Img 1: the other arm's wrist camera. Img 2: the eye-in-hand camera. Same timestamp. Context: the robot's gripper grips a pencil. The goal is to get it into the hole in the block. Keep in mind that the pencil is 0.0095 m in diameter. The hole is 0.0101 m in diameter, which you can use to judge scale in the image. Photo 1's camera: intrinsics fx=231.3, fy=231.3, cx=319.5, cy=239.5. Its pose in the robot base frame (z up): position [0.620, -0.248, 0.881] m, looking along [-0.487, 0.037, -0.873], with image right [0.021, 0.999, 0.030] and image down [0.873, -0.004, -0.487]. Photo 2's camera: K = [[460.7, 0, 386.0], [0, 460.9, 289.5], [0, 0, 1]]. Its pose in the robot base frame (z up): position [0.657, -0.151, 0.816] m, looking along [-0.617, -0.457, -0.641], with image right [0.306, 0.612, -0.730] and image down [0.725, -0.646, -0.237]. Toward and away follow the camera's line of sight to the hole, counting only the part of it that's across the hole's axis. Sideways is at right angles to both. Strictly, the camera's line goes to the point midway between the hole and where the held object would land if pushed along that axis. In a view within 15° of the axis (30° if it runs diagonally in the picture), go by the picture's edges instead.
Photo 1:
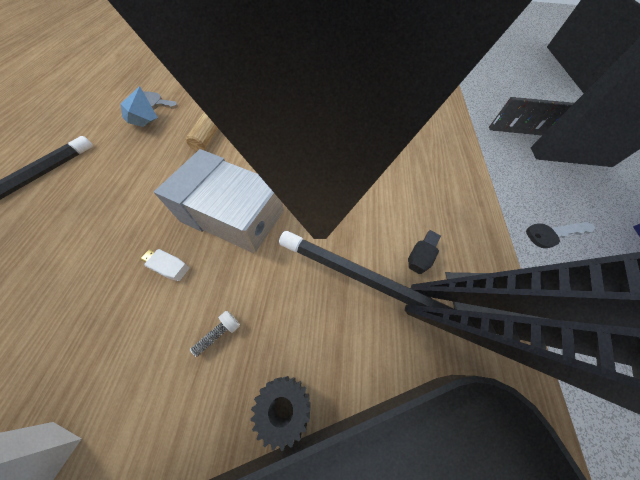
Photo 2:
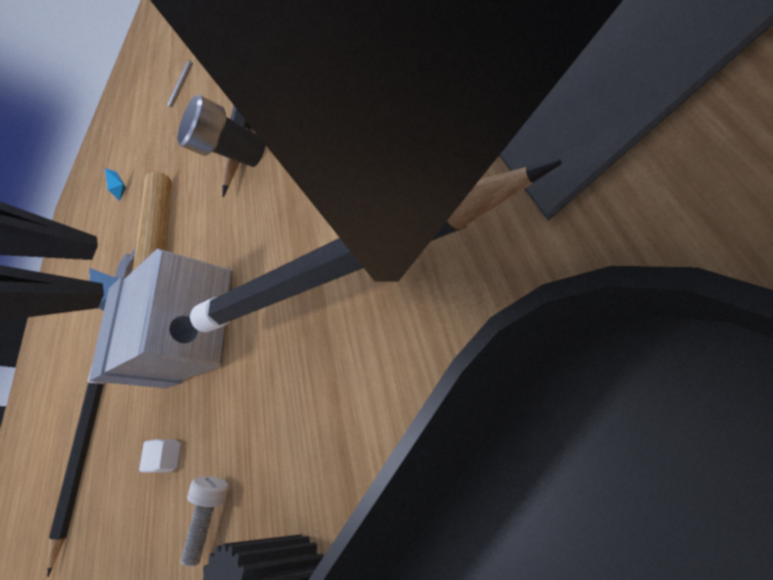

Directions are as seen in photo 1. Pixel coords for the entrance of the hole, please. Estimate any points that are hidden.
(259, 228)
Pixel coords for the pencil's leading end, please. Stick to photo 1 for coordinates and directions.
(282, 237)
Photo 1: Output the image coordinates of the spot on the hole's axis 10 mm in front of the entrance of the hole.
(274, 234)
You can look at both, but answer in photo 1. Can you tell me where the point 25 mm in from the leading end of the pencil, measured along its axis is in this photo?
(319, 254)
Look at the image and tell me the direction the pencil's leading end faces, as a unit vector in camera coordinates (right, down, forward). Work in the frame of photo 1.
[-0.90, -0.41, 0.14]
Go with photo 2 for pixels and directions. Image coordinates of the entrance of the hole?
(184, 329)
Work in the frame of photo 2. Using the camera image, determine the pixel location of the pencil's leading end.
(203, 318)
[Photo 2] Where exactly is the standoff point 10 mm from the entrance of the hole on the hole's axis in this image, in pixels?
(195, 323)
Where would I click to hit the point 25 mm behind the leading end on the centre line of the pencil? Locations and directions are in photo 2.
(241, 301)
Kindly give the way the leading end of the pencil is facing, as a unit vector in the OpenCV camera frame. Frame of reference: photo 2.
[-0.72, 0.24, 0.65]
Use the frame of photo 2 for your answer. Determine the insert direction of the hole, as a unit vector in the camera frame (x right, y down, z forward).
[-0.68, 0.26, 0.68]
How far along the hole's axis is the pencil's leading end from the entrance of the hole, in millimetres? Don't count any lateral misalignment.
15 mm
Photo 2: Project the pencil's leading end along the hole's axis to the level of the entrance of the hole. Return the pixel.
(185, 327)
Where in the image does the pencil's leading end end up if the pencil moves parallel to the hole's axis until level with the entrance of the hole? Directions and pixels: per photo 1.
(260, 227)
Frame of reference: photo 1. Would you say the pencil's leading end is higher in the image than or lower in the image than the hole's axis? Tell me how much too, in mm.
0 mm
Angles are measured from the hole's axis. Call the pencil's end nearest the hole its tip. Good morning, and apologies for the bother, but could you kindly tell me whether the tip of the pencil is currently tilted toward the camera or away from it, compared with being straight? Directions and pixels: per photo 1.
Toward
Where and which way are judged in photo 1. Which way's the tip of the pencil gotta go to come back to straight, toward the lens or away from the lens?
Away
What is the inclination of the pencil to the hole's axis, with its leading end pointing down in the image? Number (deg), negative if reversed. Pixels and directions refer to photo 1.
-1.3
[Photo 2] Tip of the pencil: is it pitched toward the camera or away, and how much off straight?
Toward, 2.0°
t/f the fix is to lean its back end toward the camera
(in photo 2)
true
